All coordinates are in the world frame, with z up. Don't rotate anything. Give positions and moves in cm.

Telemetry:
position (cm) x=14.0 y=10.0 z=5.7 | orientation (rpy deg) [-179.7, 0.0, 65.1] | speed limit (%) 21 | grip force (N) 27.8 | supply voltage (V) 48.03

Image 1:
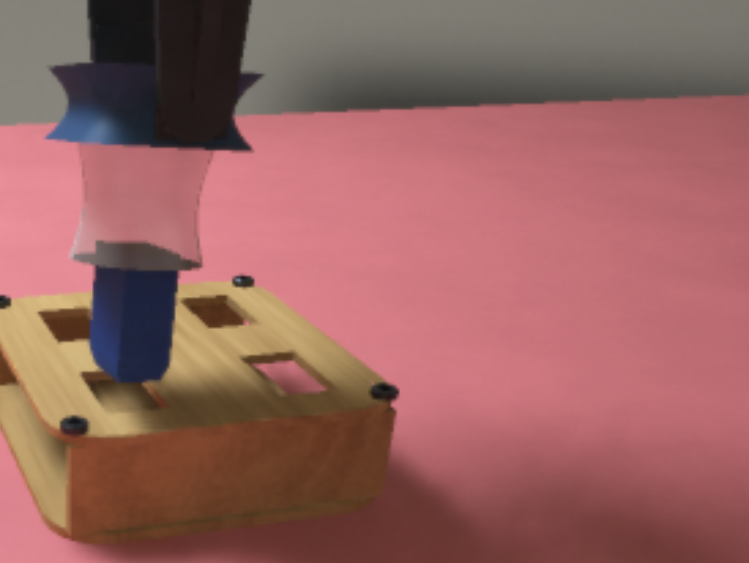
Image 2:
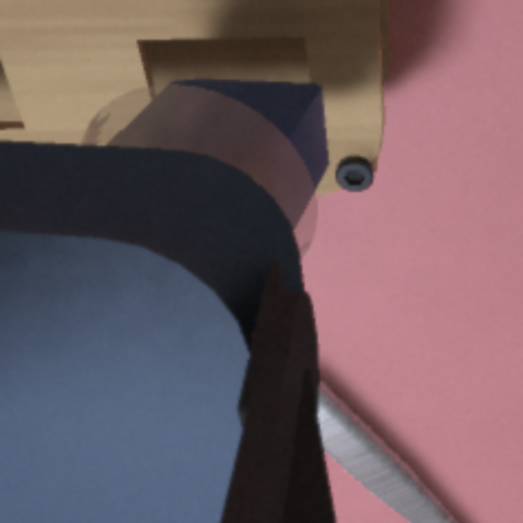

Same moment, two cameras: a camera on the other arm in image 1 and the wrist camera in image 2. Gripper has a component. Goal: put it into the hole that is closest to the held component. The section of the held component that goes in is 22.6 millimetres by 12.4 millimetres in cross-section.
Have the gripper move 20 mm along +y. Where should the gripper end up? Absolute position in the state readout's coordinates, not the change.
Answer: x=14.0 y=12.0 z=5.7
